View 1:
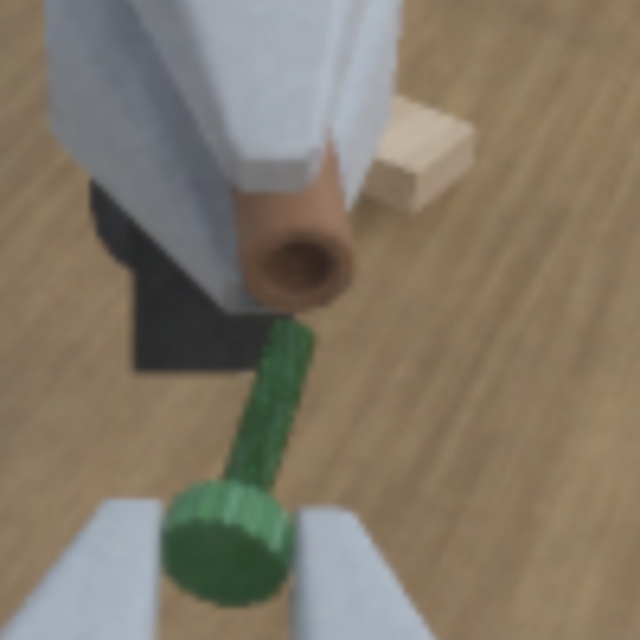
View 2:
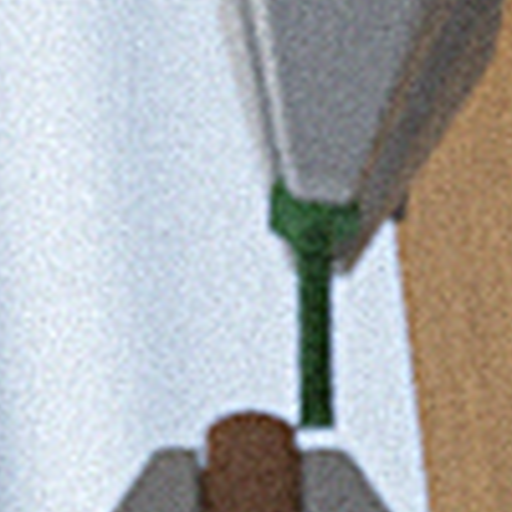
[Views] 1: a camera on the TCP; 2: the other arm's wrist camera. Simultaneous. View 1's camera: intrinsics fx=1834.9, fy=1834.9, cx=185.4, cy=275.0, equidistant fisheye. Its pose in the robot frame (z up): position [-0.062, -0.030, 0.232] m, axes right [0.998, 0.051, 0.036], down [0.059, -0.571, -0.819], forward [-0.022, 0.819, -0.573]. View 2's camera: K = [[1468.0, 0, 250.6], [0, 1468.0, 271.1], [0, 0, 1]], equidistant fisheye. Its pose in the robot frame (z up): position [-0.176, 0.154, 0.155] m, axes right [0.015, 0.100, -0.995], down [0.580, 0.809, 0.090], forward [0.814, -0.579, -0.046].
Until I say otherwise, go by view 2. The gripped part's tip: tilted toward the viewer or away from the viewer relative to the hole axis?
away
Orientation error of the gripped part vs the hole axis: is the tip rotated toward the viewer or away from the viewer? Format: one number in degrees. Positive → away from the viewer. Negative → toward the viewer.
17.1
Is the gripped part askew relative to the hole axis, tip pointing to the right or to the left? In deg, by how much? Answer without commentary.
left, 0.5°
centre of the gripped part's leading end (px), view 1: (294, 336)
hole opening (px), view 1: (298, 272)
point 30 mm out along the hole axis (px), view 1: (339, 566)
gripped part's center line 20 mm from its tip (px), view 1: (236, 517)
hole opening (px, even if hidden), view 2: (251, 434)
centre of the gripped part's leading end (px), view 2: (316, 427)
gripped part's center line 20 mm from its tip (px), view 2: (313, 234)
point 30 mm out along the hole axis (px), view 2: (251, 202)
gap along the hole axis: 0.7 mm
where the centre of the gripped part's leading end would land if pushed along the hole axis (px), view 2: (317, 433)
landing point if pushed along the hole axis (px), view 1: (293, 330)
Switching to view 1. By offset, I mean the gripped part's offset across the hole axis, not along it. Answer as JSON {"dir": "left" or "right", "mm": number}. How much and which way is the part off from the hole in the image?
{"dir": "left", "mm": 1.1}
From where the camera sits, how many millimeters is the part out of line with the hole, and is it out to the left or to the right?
1.1 mm, to the left
